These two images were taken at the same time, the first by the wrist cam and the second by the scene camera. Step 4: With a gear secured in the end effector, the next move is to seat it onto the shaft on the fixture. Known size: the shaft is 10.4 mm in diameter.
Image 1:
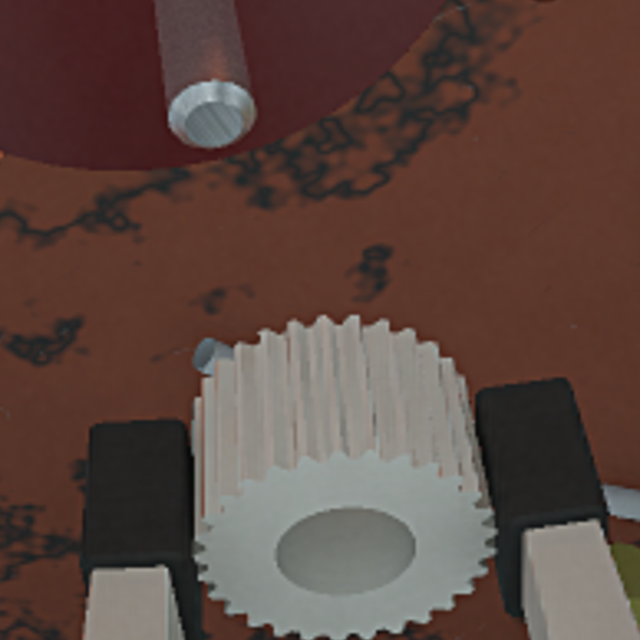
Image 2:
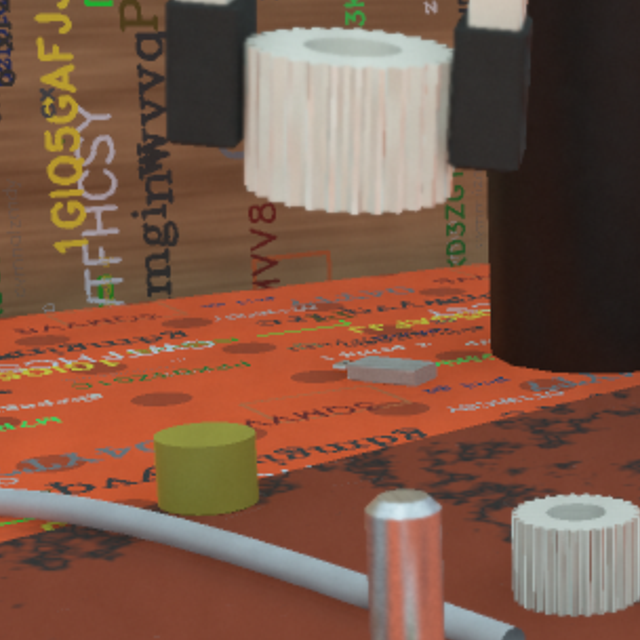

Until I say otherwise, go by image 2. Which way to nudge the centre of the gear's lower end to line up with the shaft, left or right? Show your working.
Leading end at [348, 187], shaft at [402, 496]
Gap along the axis ≈ 41.4 mm
Pushed straight on, it lands at [361, 482]
Its miss has a component of 41.0 px left
Scale that way ≈ 7.29 px/mm
Offset = 41.0 / 7.29 = 5.6 mm
So: Right

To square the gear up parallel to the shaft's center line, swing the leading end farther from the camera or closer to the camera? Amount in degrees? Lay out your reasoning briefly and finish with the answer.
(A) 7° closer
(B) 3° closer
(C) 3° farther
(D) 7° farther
If it were straight, the gear would be seen about 83° from end-on
It's seen about 76° from end-on
Its rear end leans 83 - 76 = 7° closer to the camera, so its leading end points farther from the camera
So: A

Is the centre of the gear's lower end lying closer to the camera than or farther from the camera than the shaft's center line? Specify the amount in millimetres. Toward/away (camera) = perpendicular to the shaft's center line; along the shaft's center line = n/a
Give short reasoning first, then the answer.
Image 2: leading end at [348, 187], shaft at [402, 496]
Image 1: leading end at [331, 417], shaft at [213, 124]
Let g be the gap along the axis, d the offset away from image 2's camera, and s the offset to the right in image 2
s ≈ -5.6 mm
In image 2 it looks 42.0 mm out along the axis: 0.96 g + 0.28 d = 42.0
In image 1 it looks 31.8 mm out along the axis: 0.63 g + 0.77 d + 0.09 s = 31.8
Solving: g = 41.4 mm, d = 8.1 mm
So: Farther, 8.1 mm

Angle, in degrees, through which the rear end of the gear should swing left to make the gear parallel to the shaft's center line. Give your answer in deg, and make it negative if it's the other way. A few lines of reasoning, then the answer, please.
Leading end at [348, 187]
10 mm back along its center line: [350, 113]
If it were straight, that would be at [345, 111]
The difference has a component of 5.2 px right
At about 7.6 px/mm, that's 5.2 / 7.6 = 0.7 mm
Its rear end leans asin(0.7 / 10) = 4° that way, so its leading end points left
So: 4
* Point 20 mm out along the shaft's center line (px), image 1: [232, 237]
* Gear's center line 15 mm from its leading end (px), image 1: [342, 523]
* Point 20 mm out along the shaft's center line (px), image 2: [397, 353]
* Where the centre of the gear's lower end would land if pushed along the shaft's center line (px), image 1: [275, 161]
